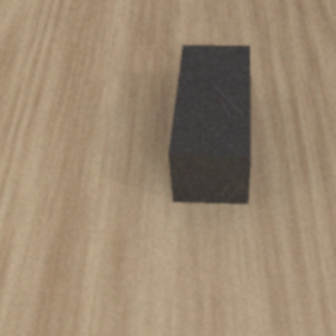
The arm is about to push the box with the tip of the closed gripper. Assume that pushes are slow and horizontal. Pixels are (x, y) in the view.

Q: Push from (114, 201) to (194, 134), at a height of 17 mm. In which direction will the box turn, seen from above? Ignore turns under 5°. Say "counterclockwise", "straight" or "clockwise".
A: counterclockwise
